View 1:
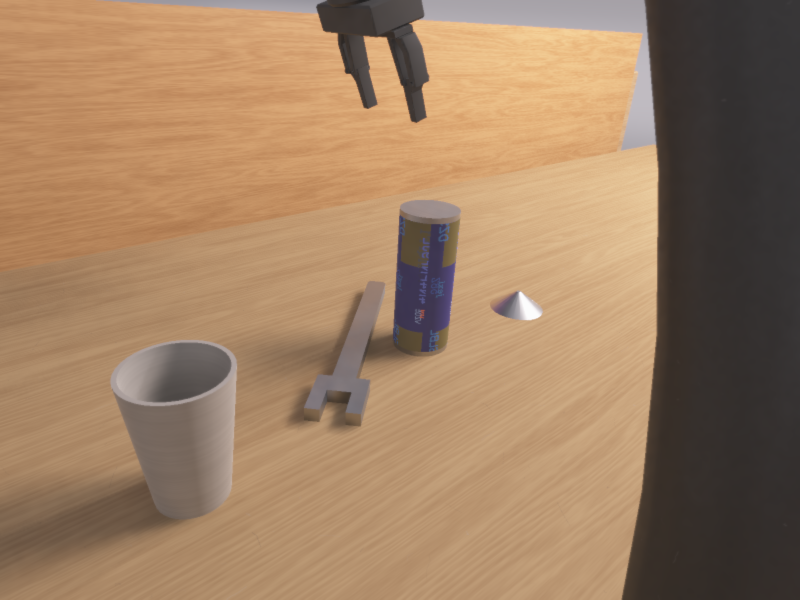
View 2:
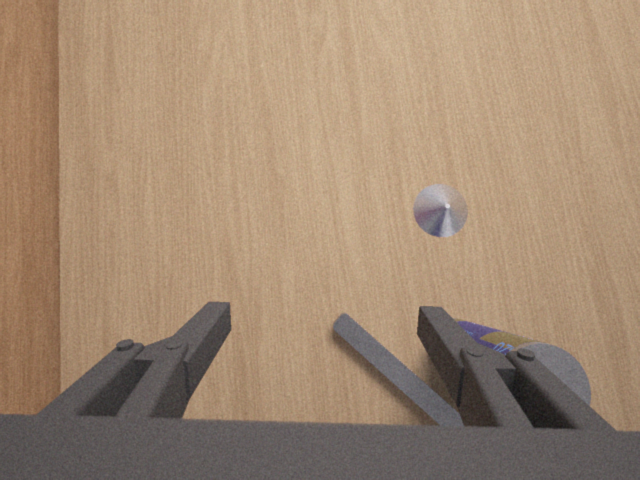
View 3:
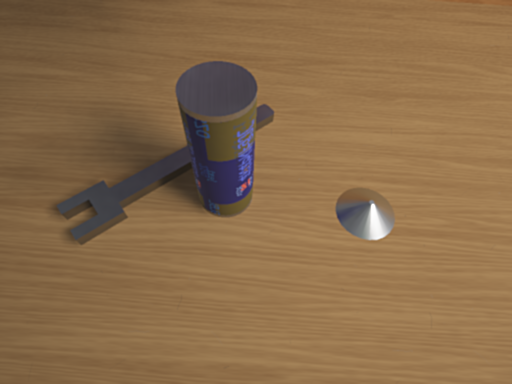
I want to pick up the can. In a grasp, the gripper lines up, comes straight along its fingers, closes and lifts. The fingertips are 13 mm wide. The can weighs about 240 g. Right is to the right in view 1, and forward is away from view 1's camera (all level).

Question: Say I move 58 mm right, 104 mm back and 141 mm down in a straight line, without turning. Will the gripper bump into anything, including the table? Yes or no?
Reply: Yes
